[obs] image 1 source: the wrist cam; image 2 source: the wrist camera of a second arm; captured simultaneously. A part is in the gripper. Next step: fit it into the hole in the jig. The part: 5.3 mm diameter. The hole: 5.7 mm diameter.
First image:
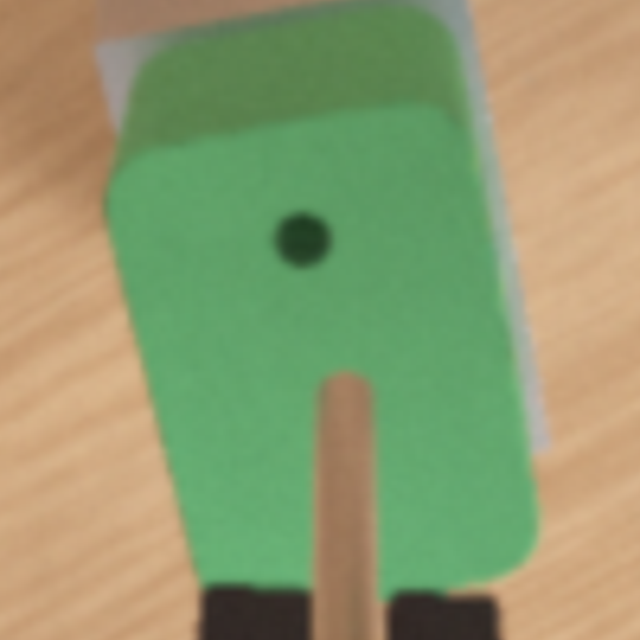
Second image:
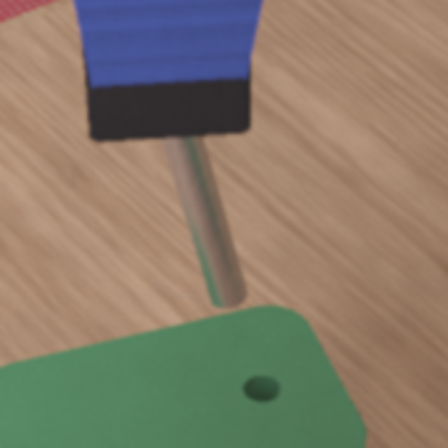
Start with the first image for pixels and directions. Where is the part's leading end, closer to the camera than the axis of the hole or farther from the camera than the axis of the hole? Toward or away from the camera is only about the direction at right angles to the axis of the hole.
Farther

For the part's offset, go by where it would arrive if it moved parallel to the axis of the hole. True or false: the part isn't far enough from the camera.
False

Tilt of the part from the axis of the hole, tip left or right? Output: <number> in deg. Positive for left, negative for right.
0.3

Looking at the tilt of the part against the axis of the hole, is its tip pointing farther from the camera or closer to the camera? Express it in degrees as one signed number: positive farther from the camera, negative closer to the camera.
-12.4

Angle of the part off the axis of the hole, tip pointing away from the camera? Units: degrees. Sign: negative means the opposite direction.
-12.4

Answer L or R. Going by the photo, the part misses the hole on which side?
R

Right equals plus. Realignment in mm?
-4.1 mm
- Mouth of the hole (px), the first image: (302, 240)
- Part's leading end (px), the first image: (344, 396)
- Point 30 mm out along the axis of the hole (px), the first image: (297, 375)
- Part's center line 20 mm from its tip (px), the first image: (344, 548)
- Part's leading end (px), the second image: (228, 295)
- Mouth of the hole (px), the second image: (262, 388)
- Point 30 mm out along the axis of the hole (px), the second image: (264, 231)
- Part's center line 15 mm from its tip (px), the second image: (204, 214)
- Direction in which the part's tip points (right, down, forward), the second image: [0.22, 0.67, 0.71]
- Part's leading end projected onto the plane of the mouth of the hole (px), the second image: (228, 410)
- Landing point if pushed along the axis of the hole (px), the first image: (344, 294)

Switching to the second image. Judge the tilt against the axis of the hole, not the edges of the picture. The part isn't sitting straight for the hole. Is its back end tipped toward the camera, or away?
Toward

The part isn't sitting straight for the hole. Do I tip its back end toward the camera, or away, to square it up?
Away
